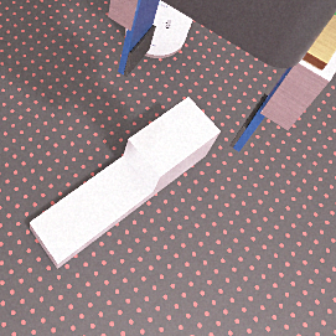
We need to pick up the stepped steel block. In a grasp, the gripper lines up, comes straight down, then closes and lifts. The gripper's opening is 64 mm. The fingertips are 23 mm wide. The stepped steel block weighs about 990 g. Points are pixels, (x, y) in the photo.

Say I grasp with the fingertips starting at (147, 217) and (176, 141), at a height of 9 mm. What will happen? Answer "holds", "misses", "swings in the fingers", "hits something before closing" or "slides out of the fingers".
hits something before closing
